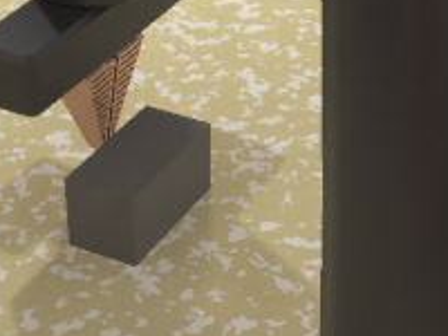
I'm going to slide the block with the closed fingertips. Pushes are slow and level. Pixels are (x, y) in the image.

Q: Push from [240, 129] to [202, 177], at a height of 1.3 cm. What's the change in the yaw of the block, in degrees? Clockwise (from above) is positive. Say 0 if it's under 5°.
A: 11
